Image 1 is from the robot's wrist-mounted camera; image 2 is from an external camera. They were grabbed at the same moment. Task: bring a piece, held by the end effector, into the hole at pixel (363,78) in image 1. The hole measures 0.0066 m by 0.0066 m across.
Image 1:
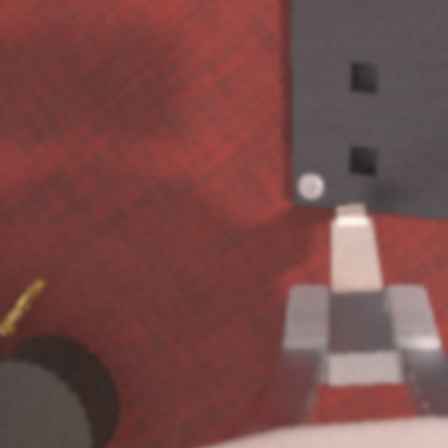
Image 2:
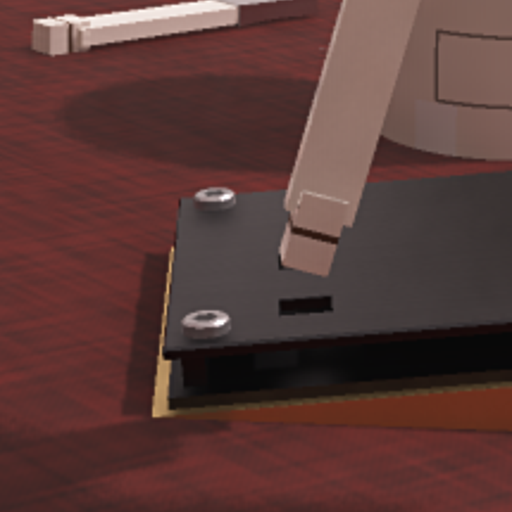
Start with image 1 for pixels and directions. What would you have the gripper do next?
Tilt the piece's rear end 21° left, pivoting on its tip. Roll it 3° clockwise, as seen from its rear end. Move the piece 30.5 mm up in the image. Then push it straight in.
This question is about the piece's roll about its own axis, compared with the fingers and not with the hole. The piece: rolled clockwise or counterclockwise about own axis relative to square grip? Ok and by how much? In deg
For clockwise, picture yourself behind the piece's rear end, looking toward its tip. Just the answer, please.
Counterclockwise, 3°
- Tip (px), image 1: [351, 218]
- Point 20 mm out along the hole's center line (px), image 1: [332, 91]
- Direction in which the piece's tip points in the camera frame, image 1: [0.00, -0.17, 0.98]
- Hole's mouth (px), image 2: [303, 260]
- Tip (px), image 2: [302, 264]
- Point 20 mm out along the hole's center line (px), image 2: [290, 117]
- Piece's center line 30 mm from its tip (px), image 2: [371, 33]
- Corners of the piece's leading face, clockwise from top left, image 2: [279, 251], [323, 262], [327, 277], [281, 265]
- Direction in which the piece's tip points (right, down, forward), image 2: [-0.28, 0.90, 0.34]
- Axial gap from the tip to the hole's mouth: 9.0 mm
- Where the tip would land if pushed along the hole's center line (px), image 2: [309, 332]
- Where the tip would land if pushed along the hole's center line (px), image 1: [364, 207]
